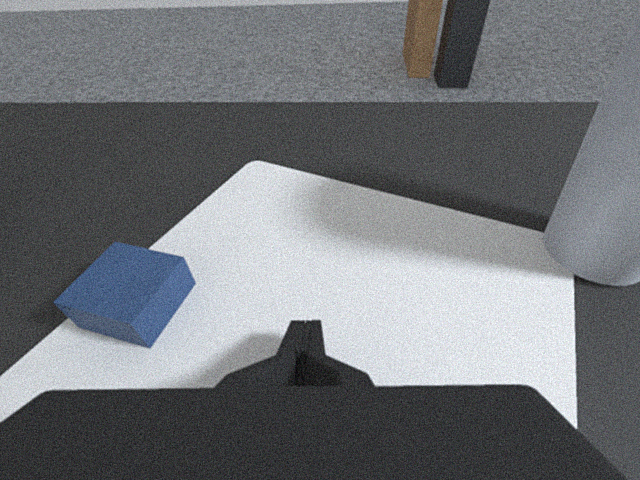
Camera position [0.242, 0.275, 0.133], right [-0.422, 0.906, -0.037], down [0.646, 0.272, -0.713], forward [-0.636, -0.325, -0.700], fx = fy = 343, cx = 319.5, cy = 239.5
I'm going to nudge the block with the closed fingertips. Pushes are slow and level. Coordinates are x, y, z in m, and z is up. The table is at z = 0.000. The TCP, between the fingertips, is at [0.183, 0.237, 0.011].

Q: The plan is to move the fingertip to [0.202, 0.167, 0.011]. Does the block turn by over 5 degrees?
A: Yes.

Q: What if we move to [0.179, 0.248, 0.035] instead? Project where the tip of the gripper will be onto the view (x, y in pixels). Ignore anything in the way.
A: [336, 303]

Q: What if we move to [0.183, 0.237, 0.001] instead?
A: [307, 349]

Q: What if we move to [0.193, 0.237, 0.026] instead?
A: [290, 338]
